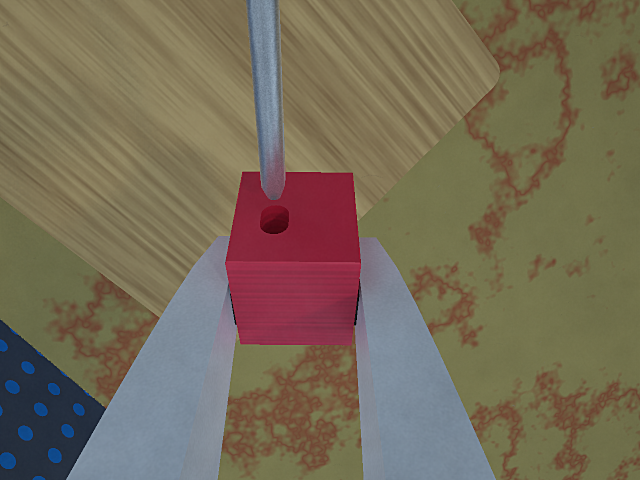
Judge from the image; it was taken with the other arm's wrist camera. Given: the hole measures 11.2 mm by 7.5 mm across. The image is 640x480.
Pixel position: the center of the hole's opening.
[274, 219]
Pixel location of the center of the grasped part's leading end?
[274, 192]
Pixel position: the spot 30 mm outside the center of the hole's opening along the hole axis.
[267, 117]
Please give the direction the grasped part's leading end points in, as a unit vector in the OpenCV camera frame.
[-0.02, 0.71, 0.71]
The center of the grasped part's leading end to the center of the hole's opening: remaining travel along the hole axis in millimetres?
6.6 mm
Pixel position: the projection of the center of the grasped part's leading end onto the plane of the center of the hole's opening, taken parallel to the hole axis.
[275, 211]
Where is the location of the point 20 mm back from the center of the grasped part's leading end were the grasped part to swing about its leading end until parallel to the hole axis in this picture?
[269, 124]
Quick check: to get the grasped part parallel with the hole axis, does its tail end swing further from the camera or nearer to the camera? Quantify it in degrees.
0°
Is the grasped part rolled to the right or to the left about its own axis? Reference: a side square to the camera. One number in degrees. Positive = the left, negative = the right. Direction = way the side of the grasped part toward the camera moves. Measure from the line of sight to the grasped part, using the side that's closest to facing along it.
+6
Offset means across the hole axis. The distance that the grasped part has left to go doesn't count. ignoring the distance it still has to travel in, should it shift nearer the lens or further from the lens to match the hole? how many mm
nearer the lens, 2.9 mm
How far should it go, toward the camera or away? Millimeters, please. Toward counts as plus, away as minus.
+2.9 mm
